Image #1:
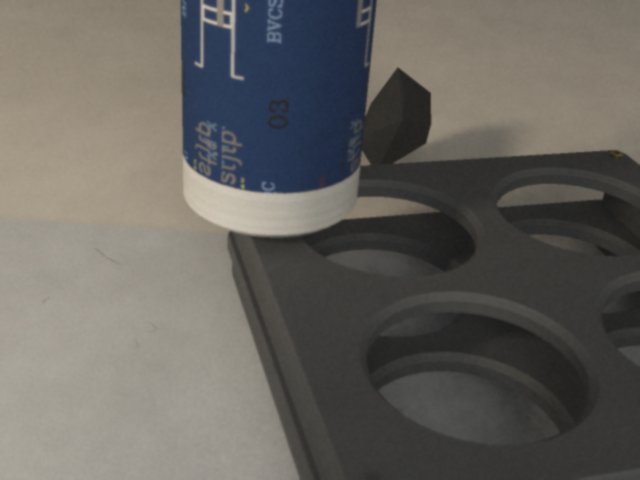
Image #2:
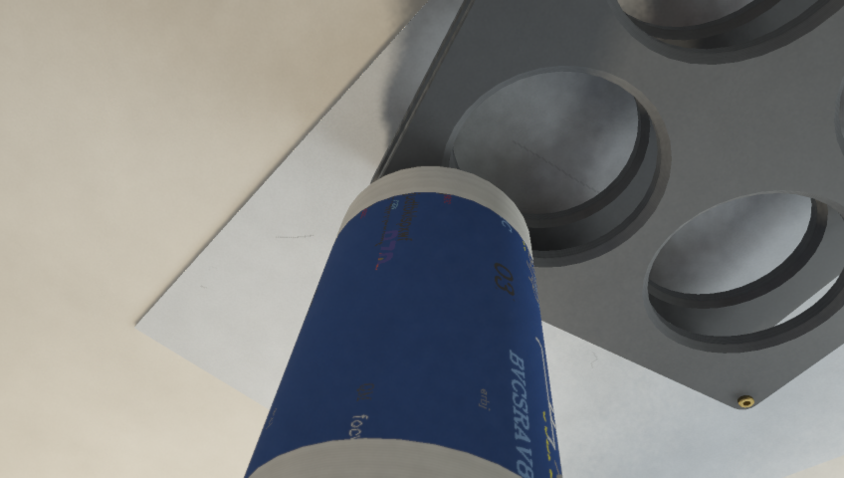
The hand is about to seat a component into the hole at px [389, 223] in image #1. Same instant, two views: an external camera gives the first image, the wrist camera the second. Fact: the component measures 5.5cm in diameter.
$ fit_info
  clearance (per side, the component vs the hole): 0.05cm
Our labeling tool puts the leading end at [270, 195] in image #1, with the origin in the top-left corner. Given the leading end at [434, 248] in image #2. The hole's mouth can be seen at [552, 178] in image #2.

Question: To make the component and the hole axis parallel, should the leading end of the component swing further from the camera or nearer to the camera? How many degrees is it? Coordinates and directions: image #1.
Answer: 0.0°

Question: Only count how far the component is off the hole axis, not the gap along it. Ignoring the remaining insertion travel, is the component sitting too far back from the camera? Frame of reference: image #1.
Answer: Yes.

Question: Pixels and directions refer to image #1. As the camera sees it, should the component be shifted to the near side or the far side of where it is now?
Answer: the near side

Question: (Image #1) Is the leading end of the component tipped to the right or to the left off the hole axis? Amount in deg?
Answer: 0.0°

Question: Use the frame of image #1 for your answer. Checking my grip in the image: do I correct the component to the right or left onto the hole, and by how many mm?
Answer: Right, 38 mm

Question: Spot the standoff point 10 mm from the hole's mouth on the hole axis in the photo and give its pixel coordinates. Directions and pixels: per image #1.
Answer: [392, 195]

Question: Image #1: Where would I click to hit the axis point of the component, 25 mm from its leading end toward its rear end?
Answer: [273, 123]

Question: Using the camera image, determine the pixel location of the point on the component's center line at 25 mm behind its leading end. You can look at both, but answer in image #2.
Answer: [427, 305]

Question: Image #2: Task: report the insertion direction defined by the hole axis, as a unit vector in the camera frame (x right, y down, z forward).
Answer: [0.09, -0.56, 0.82]

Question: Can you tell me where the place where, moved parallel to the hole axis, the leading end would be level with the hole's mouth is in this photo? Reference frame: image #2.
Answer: [435, 242]

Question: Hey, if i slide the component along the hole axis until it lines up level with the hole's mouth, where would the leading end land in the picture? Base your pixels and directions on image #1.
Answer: [270, 204]
